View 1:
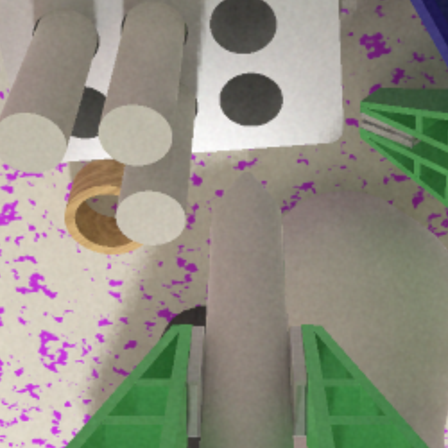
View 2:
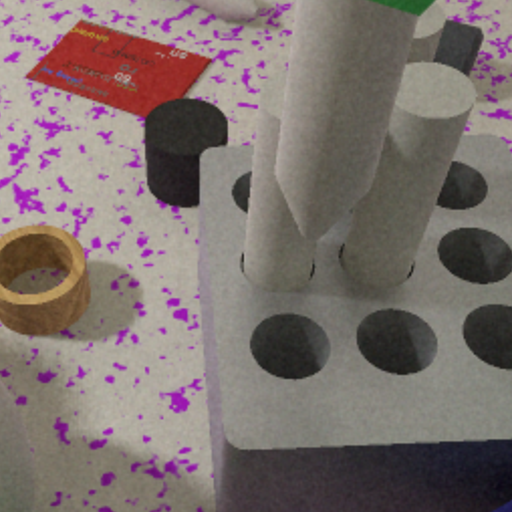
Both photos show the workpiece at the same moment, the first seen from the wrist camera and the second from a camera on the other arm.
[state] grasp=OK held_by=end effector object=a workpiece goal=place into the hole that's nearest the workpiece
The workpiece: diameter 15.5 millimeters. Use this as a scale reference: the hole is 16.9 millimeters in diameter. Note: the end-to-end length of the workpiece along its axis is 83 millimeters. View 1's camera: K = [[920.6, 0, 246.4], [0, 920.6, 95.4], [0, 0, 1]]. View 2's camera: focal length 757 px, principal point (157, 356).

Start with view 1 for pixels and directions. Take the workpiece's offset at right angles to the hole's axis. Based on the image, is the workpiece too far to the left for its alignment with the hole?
Yes

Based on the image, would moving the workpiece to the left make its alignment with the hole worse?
Yes

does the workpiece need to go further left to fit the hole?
no
